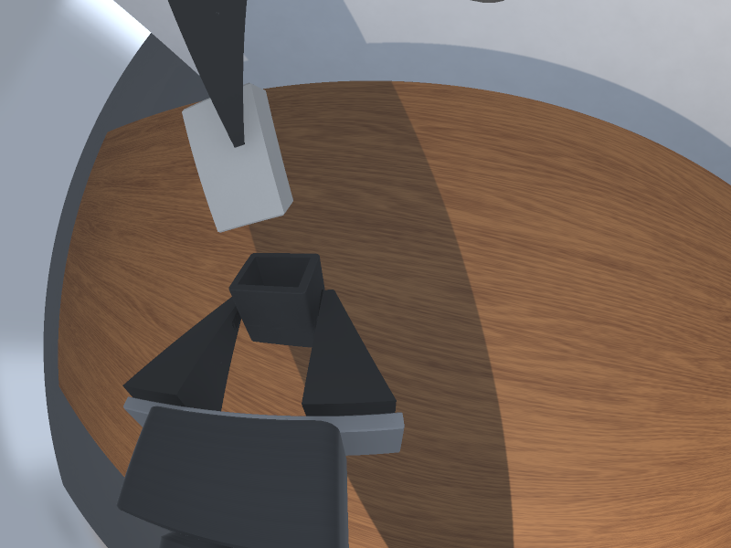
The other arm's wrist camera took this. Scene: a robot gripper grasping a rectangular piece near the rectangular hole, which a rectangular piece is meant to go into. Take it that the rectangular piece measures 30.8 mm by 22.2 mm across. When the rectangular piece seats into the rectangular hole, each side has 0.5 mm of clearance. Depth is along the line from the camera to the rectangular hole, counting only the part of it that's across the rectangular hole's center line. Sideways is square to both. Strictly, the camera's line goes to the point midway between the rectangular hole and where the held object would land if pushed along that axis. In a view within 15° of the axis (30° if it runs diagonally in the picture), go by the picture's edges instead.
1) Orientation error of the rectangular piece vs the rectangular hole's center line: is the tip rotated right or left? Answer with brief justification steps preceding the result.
Tip at [257, 216]
30 mm back along its center line: [238, 152]
If it were straight, that would be at [243, 151]
The difference has a component of 5.3 px left
At about 2.4 px/mm, that's 5.3 / 2.4 = 2.2 mm
Its rear end leans asin(2.2 / 30) = 4° that way, so its tip points right
=> right

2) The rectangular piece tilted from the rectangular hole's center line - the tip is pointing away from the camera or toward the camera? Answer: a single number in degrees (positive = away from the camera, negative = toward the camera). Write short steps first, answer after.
If it were straight, the rectangular piece would be seen about 67° from end-on
It's seen about 79° from end-on
Its rear end leans 79 - 67 = 12° away from the camera, so its tip points toward the camera
=> -12

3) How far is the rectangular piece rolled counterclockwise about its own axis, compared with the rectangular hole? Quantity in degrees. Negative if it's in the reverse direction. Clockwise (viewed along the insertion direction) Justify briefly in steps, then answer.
Across its tip, its midline runs from [229, 224] to [287, 208]
Matched to the rectangular hole, that would run from [231, 222] to [286, 210]
So it's rolled about 11° counterclockwise
=> +11

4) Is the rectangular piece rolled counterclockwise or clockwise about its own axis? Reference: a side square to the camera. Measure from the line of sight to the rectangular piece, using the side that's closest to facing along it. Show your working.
Across its tip, its midline runs from [229, 224] to [287, 208]
Square to the camera, that would run from [226, 227] to [288, 206]
So it's rolled about 20° clockwise
=> clockwise

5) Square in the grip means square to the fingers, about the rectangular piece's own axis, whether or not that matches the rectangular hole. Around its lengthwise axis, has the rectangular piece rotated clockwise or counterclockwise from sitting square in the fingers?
clockwise
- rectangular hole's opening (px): [274, 270]
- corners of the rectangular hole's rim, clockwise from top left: [255, 256], [310, 257], [298, 287], [237, 284]
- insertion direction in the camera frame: [0.04, 0.79, 0.61]
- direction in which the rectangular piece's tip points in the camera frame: [0.19, 0.86, 0.47]
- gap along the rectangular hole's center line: 29.4 mm
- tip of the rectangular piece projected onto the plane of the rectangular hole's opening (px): [271, 269]
